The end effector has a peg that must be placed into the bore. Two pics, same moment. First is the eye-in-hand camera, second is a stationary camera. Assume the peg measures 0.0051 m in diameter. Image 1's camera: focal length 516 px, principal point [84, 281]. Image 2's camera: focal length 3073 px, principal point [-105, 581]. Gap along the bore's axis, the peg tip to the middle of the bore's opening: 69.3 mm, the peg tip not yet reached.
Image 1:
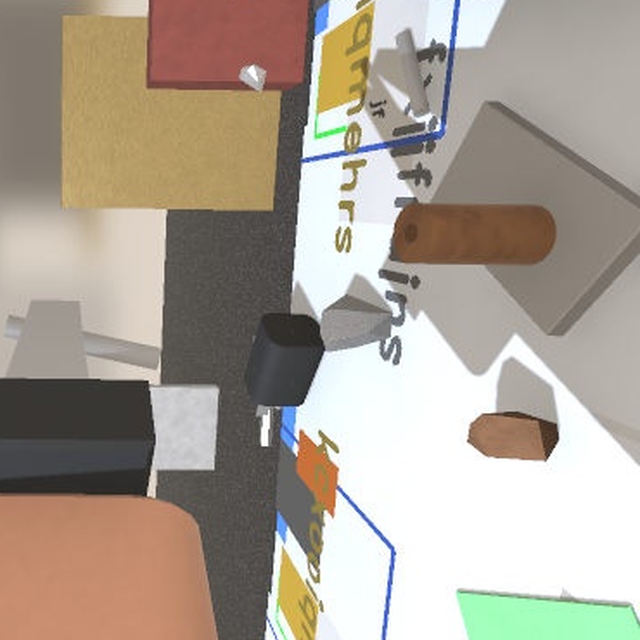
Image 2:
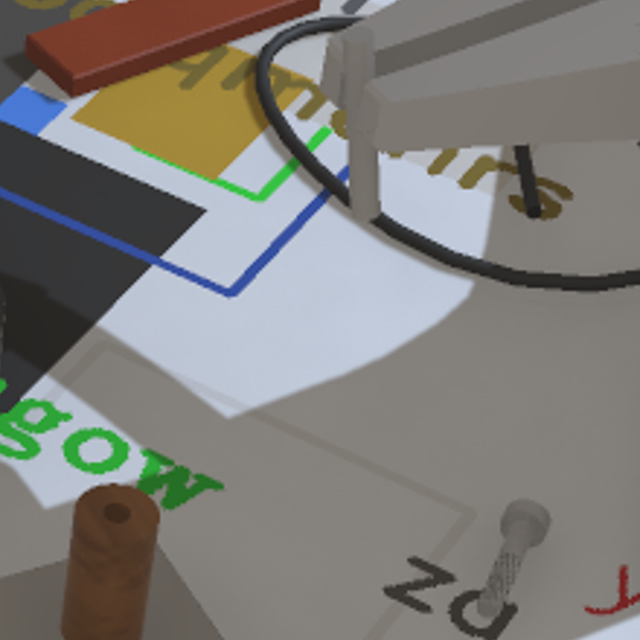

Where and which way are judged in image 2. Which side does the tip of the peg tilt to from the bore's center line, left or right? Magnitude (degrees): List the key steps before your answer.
Tip at [365, 212]
30 mm back along its center line: [359, 60]
If it were straight, that would be at [393, 69]
The difference has a component of 35.3 px left
At about 6.11 px/mm, that's 35.3 / 6.11 = 5.8 mm
Its back end leans asin(5.8 / 30) = 11° that way, so its tip points right
Final answer: Right, 11 degrees
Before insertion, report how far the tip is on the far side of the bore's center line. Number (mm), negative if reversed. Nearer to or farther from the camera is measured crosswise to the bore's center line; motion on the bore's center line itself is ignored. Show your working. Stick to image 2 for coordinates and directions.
Image 2: tip at [365, 212], bore at [117, 513]
Image 1: tip at [157, 358], bore at [411, 233]
Let g be the gap along the axis, d the offset away from image 2's camera, and s the offset to the right in image 2
s ≈ 35.0 mm
In image 2 it looks 56.7 mm out along the axis: 0.72 g + 0.69 d - 0.03 s = 56.7
In image 1 it looks 46.7 mm out along the axis: 0.84 g - 0.5 d - 0.19 s = 46.7
Solving: g = 69.9 mm, d = 10.7 mm
Final answer: 10.7
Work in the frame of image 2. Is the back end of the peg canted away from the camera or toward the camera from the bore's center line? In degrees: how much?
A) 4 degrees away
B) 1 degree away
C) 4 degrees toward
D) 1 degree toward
A
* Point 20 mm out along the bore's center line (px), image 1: [335, 232]
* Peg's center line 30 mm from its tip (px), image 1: [28, 330]
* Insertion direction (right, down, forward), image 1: [1.00, 0.01, 0.00]
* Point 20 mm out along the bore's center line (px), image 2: [127, 434]
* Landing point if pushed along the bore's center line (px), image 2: [309, 503]
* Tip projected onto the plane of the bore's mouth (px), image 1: [463, 363]
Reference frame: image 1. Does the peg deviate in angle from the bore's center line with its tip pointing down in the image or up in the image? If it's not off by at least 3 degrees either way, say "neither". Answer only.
Down
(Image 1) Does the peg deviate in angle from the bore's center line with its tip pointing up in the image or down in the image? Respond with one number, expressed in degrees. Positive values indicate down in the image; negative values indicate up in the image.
12
